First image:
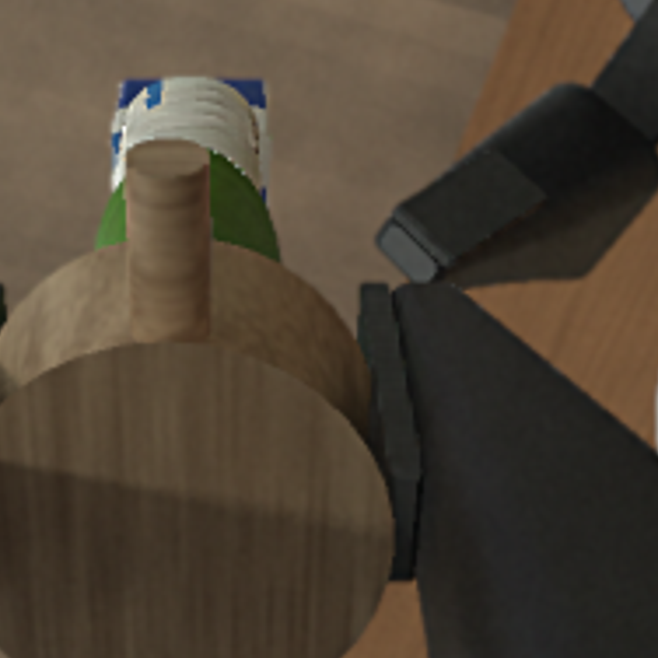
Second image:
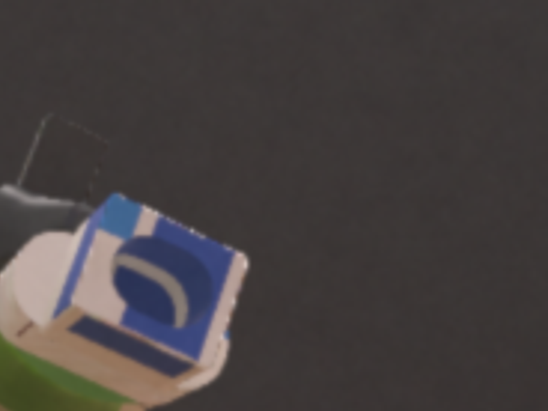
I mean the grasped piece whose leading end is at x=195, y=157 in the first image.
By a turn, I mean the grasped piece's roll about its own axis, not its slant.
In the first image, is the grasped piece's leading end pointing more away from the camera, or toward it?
Away

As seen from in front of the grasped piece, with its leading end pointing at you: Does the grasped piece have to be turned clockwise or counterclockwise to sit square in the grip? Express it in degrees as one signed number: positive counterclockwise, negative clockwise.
0
